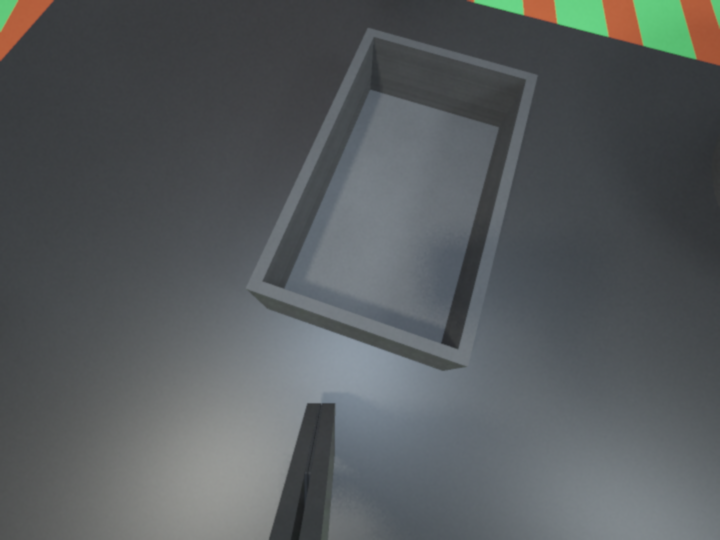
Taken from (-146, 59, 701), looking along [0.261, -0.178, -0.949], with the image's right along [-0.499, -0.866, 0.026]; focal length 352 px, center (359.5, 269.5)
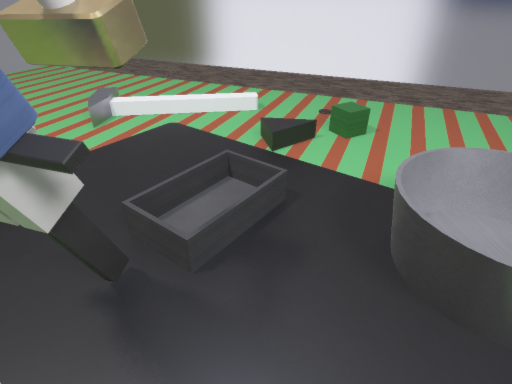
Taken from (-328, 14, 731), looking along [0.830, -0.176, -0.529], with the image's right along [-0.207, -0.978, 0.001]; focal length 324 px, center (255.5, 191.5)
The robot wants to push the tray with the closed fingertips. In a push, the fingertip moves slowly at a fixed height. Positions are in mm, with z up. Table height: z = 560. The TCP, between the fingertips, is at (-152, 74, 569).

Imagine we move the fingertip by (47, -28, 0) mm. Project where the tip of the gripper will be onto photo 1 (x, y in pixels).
(328, 277)

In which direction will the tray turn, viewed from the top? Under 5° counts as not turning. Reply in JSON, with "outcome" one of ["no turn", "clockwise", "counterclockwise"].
{"outcome": "clockwise"}

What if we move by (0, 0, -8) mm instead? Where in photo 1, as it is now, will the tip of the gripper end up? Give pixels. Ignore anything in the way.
(322, 425)

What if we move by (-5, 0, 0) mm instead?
(327, 441)

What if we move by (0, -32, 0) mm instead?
(399, 379)

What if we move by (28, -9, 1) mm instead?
(307, 343)
